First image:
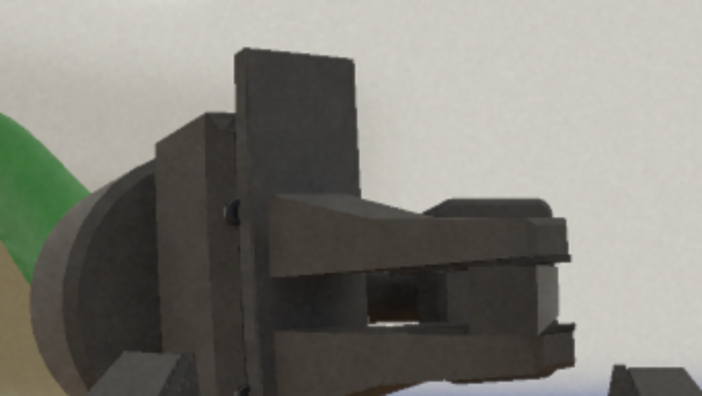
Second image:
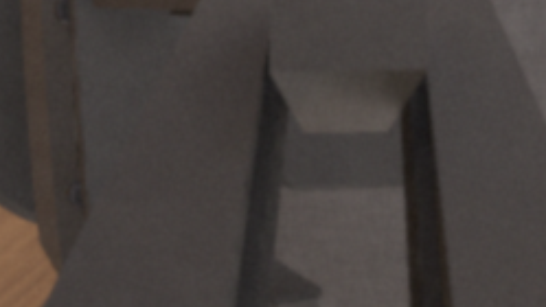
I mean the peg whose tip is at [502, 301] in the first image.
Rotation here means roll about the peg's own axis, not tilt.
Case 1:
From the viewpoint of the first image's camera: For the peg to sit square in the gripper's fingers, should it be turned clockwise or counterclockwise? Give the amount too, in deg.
Counterclockwise, 2 degrees

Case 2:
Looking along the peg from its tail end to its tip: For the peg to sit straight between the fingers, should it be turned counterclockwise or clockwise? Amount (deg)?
Clockwise, 2 degrees

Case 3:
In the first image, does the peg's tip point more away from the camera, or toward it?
Toward
